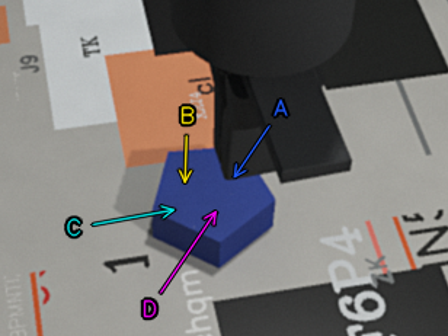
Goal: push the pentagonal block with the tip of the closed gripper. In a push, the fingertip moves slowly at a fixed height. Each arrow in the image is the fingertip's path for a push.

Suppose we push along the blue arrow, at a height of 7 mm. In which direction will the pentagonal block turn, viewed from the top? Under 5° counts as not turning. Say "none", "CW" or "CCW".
none
